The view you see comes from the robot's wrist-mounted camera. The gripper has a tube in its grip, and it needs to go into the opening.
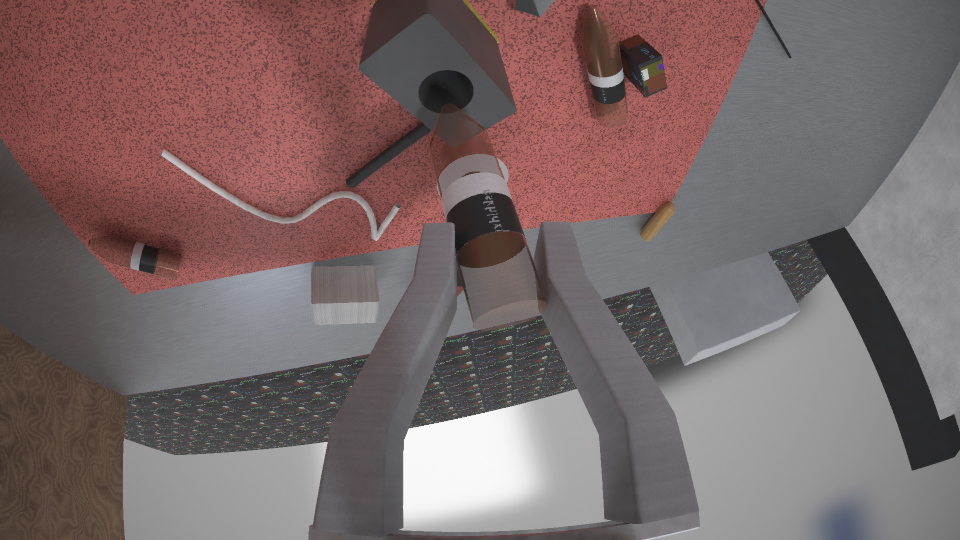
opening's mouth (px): (446, 92)
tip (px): (448, 108)
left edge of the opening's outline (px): (418, 95)
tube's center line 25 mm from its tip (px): (461, 150)
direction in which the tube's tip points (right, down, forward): [-0.24, -0.88, 0.41]

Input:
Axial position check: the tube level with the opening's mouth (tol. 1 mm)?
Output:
no
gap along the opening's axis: 14.1 mm
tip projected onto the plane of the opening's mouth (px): (446, 90)

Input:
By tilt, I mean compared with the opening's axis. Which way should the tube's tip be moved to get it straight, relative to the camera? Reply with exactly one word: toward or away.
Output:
away

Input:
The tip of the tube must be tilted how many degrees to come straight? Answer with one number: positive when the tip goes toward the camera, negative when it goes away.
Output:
-4°

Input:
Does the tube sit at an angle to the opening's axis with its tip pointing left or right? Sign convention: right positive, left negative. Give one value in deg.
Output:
-8

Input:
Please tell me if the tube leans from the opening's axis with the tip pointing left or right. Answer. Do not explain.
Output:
left

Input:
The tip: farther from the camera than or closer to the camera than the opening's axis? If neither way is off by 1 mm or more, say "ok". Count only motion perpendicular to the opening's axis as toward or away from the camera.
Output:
closer

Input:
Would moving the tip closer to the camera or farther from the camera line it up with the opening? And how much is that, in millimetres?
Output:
1.5 mm farther
